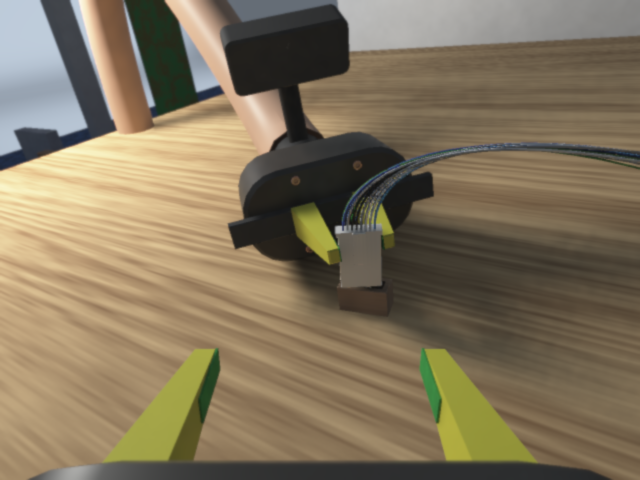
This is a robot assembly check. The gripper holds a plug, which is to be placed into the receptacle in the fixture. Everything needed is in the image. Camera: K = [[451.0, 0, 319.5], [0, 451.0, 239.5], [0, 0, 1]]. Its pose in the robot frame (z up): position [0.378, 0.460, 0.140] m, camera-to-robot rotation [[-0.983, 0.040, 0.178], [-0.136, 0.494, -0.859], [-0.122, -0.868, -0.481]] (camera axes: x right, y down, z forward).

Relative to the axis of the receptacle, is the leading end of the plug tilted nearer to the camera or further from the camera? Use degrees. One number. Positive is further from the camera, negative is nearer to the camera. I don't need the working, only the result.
-1
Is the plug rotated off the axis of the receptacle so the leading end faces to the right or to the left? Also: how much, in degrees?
2° left
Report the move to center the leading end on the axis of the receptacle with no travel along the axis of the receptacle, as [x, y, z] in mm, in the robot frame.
[-1.1, -4.8, 0.0]
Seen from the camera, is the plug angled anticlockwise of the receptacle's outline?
Yes
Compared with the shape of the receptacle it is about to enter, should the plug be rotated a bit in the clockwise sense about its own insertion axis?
Yes
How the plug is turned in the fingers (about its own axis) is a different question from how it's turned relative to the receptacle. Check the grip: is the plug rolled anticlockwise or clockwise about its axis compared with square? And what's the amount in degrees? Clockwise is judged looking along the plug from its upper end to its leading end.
15° clockwise
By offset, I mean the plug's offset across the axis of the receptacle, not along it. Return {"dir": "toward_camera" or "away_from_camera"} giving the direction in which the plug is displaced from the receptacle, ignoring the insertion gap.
{"dir": "toward_camera"}
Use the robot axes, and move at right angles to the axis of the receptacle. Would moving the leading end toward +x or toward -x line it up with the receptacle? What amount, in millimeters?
1.1 mm -x
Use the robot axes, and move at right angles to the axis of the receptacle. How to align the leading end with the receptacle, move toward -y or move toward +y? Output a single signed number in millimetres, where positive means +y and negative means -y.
-4.8
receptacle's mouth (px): [364, 282]
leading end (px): [361, 283]
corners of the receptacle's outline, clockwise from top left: [347, 276], [386, 281], [382, 289], [343, 284]
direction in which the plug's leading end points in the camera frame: [0.08, 0.88, 0.47]
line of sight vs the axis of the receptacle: 55°
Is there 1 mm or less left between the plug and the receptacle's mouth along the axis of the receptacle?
no
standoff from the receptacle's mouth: 3.3 mm
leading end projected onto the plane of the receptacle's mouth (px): [361, 288]
